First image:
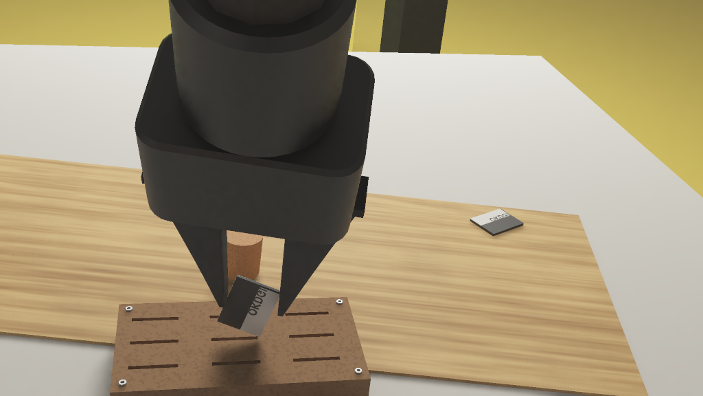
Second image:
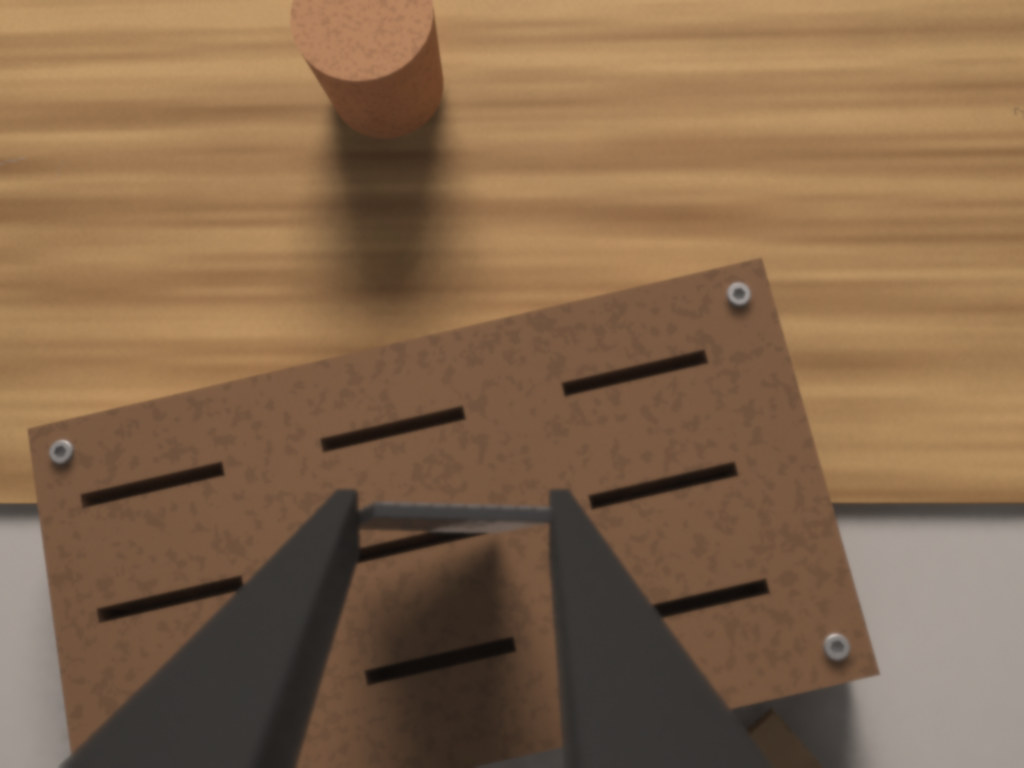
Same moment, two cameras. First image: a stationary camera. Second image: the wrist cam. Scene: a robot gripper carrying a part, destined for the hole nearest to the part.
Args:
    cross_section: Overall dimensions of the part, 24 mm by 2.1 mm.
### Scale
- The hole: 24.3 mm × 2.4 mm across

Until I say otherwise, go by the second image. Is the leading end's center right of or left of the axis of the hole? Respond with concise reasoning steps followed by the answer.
Leading end at (422, 524), hole at (416, 542)
Gap along the axis ≈ 5.3 mm
Pushed straight in, it lands at (427, 527)
Its miss has a component of 10.9 px right
Scale that way ≈ 6.13 px/mm
Offset = 10.9 / 6.13 = 1.8 mm
So: right

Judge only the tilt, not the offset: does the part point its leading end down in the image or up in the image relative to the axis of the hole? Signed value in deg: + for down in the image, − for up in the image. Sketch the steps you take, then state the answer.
Leading end at (422, 524)
30 mm back along its center line: (462, 513)
If it were straight, that would be at (392, 504)
The difference has a component of 7.9 px down in the image
At about 7.52 px/mm, that's 7.9 / 7.52 = 1.1 mm
Its back end leans asin(1.1 / 30) = 2° that way, so its leading end points up in the image
So: -2

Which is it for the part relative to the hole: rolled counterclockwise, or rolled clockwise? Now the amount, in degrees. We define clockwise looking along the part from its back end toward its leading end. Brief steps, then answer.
Across its leading end, its midline runs from (422, 531) to (422, 517)
Matched to the hole, that would run from (424, 531) to (421, 518)
So it's rolled about 13° clockwise
So: clockwise, 13°

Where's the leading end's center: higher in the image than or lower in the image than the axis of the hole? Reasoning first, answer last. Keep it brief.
Leading end at (422, 524), hole at (416, 542)
Gap along the axis ≈ 5.3 mm
Pushed straight in, it lands at (427, 527)
Its miss has a component of 15.0 px up in the image
Scale that way ≈ 6.2 px/mm
Offset = 15.0 / 6.2 = 2.4 mm
So: higher

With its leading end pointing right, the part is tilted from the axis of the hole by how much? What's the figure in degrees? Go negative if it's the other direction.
-18
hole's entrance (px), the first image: (234, 338)
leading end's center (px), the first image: (238, 328)
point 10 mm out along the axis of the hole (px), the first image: (234, 323)
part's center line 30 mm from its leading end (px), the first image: (258, 286)
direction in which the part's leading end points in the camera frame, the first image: [-0.39, 0.78, 0.49]
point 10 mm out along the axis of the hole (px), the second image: (406, 537)
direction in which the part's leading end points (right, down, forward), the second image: [-0.25, 0.17, 0.95]
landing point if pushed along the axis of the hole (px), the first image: (238, 336)
